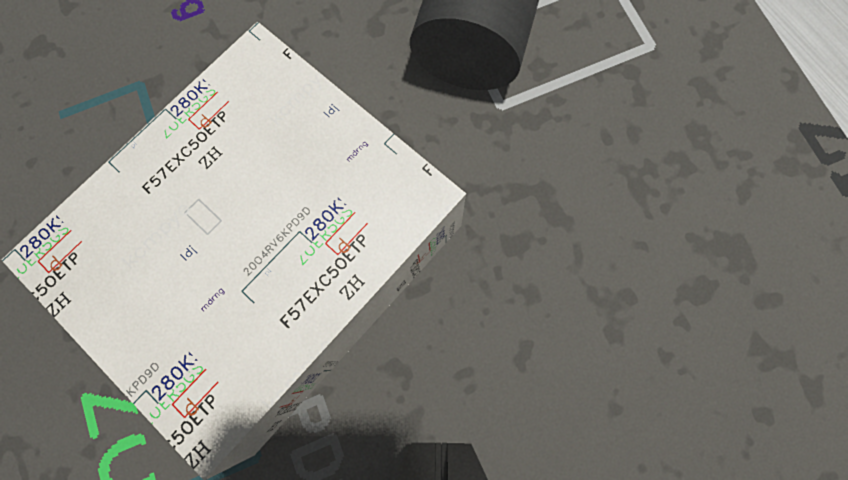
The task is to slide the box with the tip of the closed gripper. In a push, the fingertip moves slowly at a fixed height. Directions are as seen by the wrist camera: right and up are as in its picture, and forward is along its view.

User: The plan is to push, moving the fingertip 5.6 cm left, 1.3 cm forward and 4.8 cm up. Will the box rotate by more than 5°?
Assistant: Yes
